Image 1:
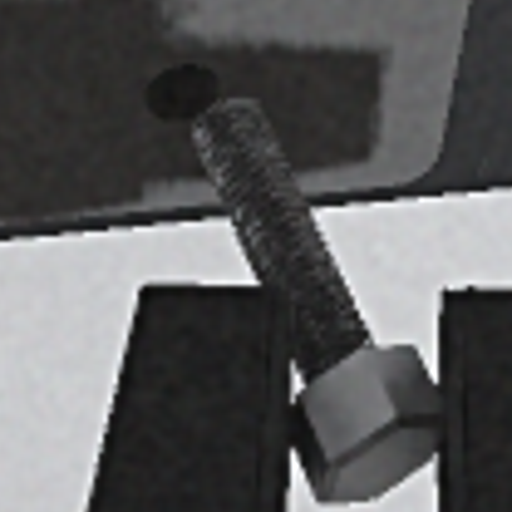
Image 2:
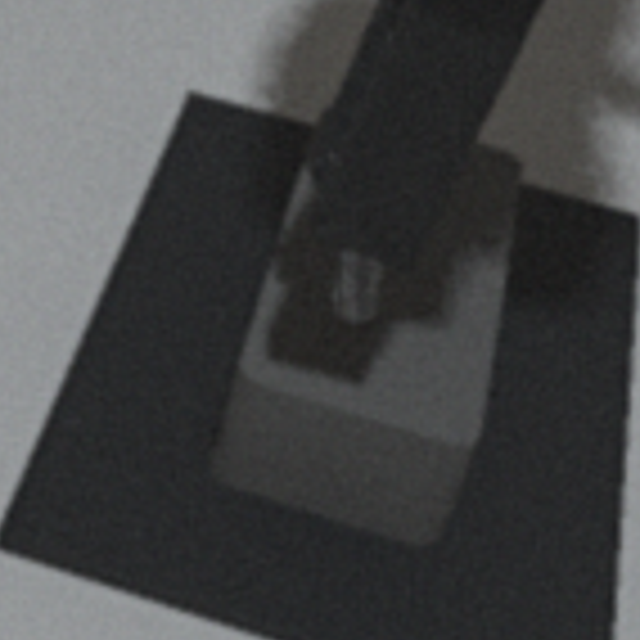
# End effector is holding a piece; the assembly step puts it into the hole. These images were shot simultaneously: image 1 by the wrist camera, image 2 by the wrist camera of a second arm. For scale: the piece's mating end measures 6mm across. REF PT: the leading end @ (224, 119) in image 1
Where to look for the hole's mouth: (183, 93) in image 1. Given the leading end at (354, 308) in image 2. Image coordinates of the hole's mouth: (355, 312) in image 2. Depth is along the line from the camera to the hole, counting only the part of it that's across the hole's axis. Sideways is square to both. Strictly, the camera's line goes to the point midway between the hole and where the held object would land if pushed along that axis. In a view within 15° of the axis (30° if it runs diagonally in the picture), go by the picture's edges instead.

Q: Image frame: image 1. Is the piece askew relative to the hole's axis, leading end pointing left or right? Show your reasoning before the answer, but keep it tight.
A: Leading end at (224, 119)
20 mm back along its center line: (327, 338)
If it were straight, that would be at (265, 333)
The difference has a component of 61.5 px right
At about 14.01 px/mm, that's 61.5 / 14.01 = 4.4 mm
Its back end leans asin(4.4 / 20) = 13° that way, so its leading end points left
So: left
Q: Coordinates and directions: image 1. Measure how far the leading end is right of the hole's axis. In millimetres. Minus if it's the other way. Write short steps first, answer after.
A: Leading end at (224, 119), hole at (183, 93)
Gap along the axis ≈ 2.7 mm
Pushed straight in, it lands at (220, 94)
Its miss has a component of 36.2 px right
Scale that way ≈ 12.31 px/mm
Offset = 36.2 / 12.31 = 2.9 mm
So: 2.9
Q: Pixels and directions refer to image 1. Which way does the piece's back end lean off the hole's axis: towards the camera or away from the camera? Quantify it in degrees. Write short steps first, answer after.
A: If it were straight, the piece would be seen about 48° from end-on
It's seen about 59° from end-on
Its back end leans 59 - 48 = 11° away from the camera, so its leading end points towards the camera
So: away, 11°
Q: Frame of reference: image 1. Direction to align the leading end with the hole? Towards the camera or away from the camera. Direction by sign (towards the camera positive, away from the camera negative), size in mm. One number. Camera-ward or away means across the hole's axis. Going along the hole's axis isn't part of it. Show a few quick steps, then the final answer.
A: Image 1: leading end at (224, 119), hole at (183, 93)
Image 2: leading end at (354, 308), hole at (355, 312)
Let g be the gap along the axis, d the offset away from image 1's camera, and s the offset to the right in image 1
s ≈ 2.9 mm
In image 1 it looks 2.7 mm out along the axis: 0.73 g + 0.69 d - 0.01 s = 2.7
In image 2 it looks -0.4 mm across the axis (right is positive): -0.97 d + 0.24 s = -0.4
Solving: g = 2.7 mm, d = 1.1 mm
So: 1.1
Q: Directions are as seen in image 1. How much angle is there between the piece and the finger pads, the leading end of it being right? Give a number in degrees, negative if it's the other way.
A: -27
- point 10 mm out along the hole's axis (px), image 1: (199, 190)
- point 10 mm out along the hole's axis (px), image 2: (373, 256)
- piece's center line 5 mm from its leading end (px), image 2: (357, 284)
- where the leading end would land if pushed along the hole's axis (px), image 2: (349, 323)
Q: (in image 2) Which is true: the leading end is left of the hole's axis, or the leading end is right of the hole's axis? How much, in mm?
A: left, 0.4 mm
